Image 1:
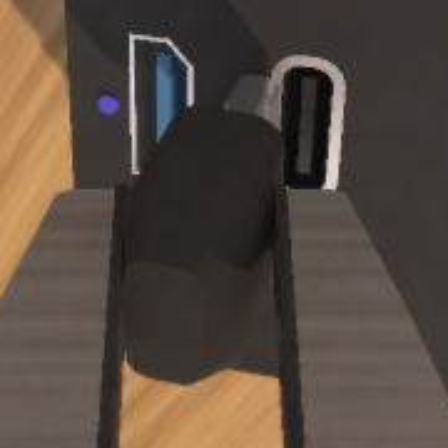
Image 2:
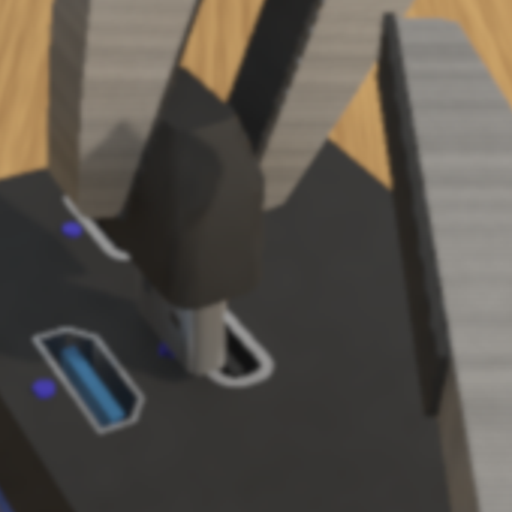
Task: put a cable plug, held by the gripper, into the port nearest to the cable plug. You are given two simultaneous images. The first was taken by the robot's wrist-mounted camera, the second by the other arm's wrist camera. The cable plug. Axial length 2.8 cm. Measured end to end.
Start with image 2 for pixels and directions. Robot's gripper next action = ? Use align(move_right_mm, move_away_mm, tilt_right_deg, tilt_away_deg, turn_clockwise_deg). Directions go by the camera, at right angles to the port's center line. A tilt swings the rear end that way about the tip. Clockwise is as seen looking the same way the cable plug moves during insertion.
align(3.5, 2.3, 2, 1, 0)
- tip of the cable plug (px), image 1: x=256, y=135
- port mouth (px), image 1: x=304, y=131
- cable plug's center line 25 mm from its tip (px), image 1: x=173, y=304
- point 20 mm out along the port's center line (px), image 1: x=259, y=261
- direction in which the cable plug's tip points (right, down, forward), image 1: [0.29, -0.56, 0.78]
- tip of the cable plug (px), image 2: x=179, y=334
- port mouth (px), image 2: x=213, y=336
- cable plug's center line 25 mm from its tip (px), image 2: x=179, y=120
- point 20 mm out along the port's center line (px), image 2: x=224, y=169
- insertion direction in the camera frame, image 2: [-0.04, 0.89, 0.45]
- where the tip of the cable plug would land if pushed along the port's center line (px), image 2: x=178, y=348
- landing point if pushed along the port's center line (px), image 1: x=260, y=125
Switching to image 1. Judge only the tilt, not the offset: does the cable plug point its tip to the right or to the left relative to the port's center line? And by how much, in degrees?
right, 3 degrees
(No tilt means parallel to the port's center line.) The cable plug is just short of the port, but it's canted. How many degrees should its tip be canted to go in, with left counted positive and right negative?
+3°
